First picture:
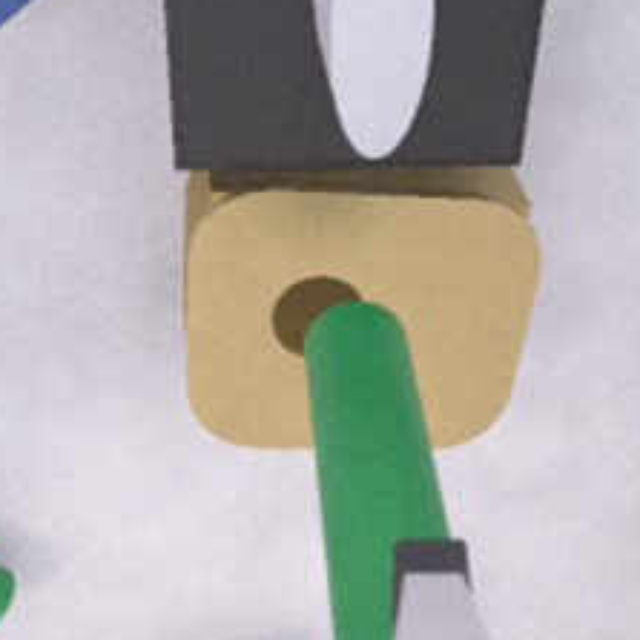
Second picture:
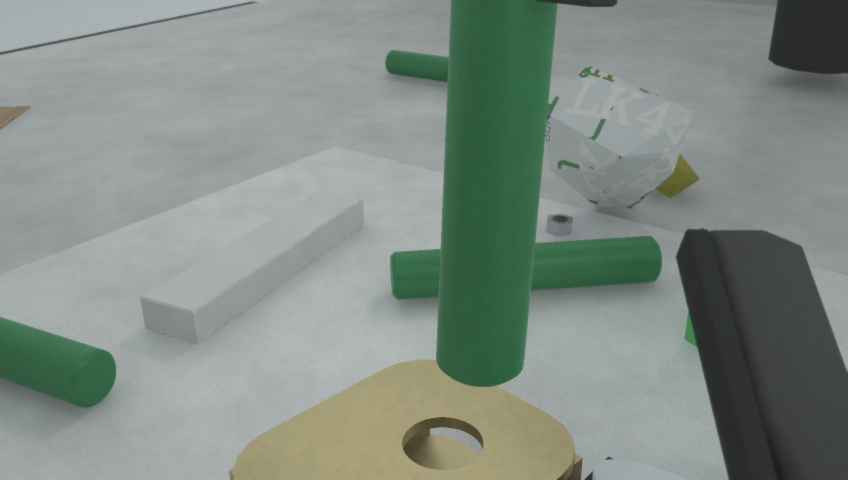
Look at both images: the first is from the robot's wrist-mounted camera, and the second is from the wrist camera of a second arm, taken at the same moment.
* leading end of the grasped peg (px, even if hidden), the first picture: [355, 342]
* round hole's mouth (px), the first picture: [319, 318]
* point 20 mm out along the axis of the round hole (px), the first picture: [332, 386]
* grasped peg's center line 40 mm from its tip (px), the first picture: [382, 511]
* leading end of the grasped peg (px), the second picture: [479, 366]
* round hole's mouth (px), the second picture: [442, 442]
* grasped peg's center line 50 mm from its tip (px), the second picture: [497, 92]
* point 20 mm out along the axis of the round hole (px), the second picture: [442, 359]
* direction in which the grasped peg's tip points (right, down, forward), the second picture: [-0.03, 0.91, 0.41]
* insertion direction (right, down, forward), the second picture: [0.01, 0.91, 0.42]
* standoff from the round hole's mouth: 0.0246 m
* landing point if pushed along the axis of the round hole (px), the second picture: [477, 473]
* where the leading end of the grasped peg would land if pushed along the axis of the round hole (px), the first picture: [336, 260]
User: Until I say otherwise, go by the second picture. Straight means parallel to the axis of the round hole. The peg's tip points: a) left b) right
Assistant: a
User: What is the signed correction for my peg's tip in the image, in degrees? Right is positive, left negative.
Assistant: 2°
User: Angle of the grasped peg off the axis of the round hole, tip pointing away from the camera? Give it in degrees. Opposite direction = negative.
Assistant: -1
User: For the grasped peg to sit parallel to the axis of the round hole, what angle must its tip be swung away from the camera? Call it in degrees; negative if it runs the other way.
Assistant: +1
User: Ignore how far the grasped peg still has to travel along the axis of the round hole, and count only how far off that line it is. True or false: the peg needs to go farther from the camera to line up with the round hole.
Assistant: True
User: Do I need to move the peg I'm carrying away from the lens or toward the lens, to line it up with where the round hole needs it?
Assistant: I need to move it away from the lens.
